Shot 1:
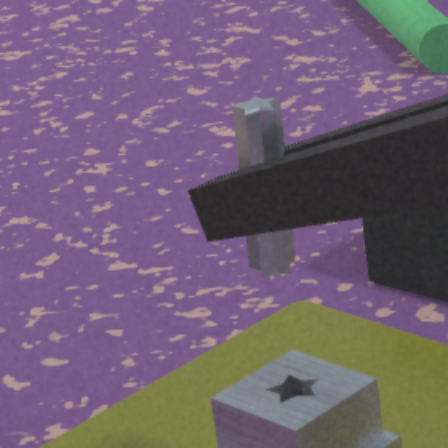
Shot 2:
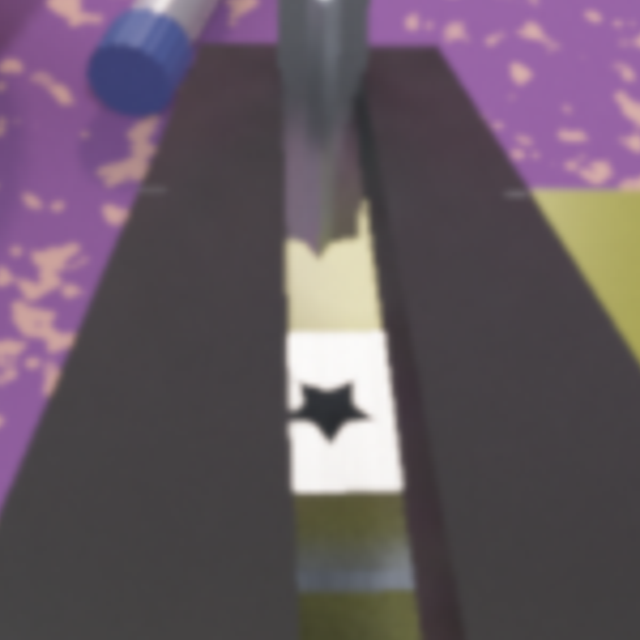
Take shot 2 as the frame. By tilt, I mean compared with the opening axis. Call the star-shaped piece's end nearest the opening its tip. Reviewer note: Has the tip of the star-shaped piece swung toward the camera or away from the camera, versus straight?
The tip has swung 2.7° away from the camera.
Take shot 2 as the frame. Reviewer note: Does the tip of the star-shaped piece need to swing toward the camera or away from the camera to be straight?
The tip needs to swing 2.7° toward the camera.
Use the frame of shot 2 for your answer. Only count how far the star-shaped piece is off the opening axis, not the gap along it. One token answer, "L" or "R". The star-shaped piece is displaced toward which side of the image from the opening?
L
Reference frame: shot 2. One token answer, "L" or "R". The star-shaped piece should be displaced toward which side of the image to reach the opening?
R
